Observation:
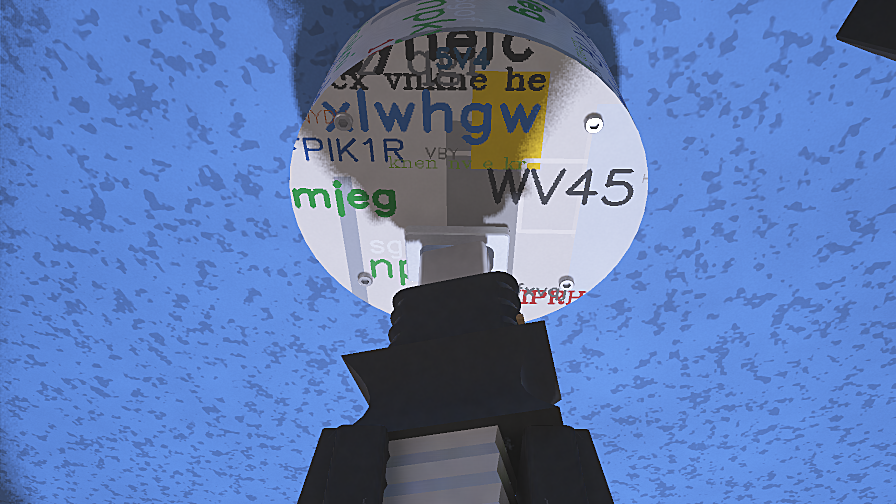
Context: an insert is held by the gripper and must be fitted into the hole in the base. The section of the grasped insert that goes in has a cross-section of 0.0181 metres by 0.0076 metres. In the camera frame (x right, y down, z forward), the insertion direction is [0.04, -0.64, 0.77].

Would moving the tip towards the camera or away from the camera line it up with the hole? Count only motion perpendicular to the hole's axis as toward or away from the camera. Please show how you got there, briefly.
Tip at (455,256), hole at (456,259)
Gap along the axis ≈ 4.5 mm
Pushed straight in, it lands at (455,245)
Its miss has a component of 13.3 px towards the camera
Scale that way ≈ 2.76 px/mm
Offset = 13.3 / 2.76 = 4.8 mm
Answer: Away

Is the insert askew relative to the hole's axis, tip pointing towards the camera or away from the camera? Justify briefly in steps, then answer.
If it were straight, the insert would be seen about 40° from end-on
It's seen about 39° from end-on
Its tail end leans 40 - 39 = 1° towards the camera, so its tip points away from the camera
Answer: Away

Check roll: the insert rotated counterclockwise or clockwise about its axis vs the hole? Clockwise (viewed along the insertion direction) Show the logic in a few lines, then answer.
Across its tip, its midline runs from (424,262) to (486,250)
Matched to the hole, that would run from (423,256) to (486,256)
So it's rolled about 14° counterclockwise
Answer: Counterclockwise

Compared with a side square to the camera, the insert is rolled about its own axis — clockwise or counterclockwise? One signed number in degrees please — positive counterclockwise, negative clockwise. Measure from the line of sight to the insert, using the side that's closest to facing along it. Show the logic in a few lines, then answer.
Across its tip, its midline runs from (424,262) to (486,250)
Square to the camera, that would run from (423,256) to (486,256)
So it's rolled about 14° counterclockwise
Answer: 14

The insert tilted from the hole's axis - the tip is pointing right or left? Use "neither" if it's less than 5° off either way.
neither

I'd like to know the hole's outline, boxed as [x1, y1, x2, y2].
[419, 244, 494, 273]

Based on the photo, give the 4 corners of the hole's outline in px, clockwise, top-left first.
(419,244), (494,245), (492,273), (420,272)

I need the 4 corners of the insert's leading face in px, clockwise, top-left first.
(420,252), (483,239), (489,260), (427,272)

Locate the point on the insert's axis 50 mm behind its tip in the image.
(454,413)

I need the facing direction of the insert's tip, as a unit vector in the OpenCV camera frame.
[0.01, -0.62, 0.78]

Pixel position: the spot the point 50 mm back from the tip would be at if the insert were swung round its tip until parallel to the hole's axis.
(448,417)
